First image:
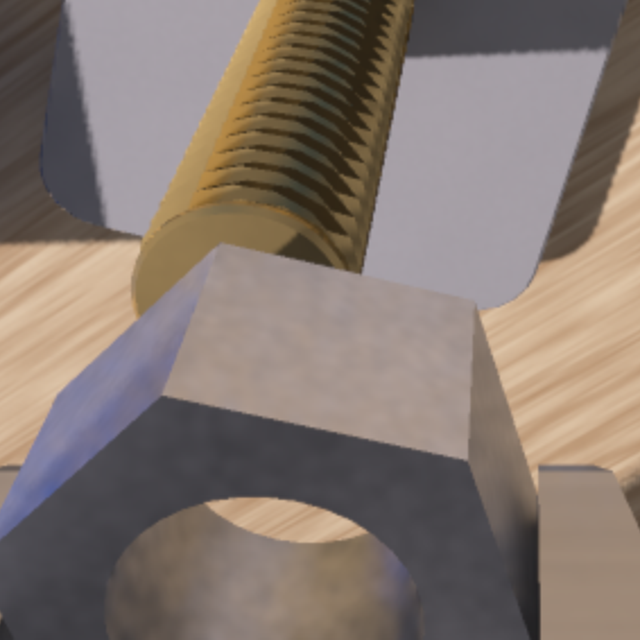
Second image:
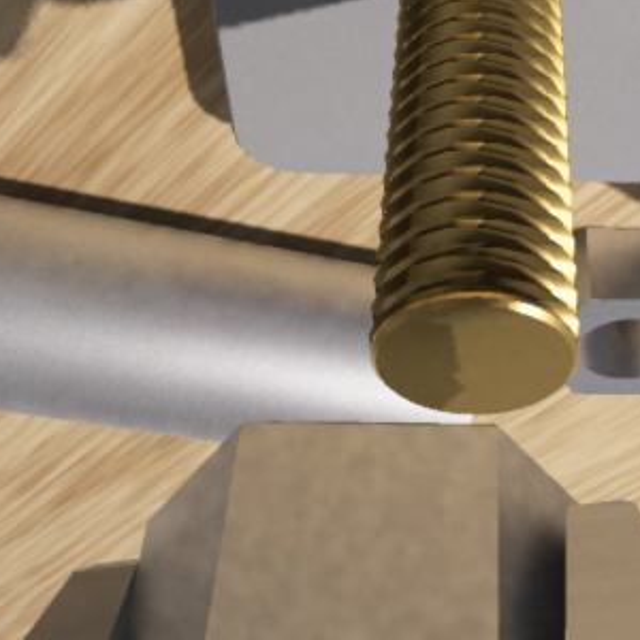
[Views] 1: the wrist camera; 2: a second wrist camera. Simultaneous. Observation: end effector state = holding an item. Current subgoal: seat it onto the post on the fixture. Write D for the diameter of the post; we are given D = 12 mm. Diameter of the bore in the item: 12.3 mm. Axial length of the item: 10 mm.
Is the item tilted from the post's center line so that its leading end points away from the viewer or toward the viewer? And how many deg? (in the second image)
Toward, 1°

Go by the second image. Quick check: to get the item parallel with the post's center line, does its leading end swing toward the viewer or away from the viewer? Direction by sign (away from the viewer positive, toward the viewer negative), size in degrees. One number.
+1

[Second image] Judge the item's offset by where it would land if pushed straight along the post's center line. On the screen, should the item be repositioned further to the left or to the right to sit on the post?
It should be repositioned further to the right.

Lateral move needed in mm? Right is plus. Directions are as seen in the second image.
5 mm
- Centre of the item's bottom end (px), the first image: [303, 440]
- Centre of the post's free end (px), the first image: [241, 303]
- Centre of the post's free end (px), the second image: [475, 363]
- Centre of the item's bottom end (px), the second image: [378, 516]
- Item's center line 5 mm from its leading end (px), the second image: [370, 618]
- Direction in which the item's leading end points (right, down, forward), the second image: [-0.03, -0.73, 0.68]
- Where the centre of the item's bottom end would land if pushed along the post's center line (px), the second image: [389, 363]
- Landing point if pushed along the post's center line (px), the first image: [330, 321]
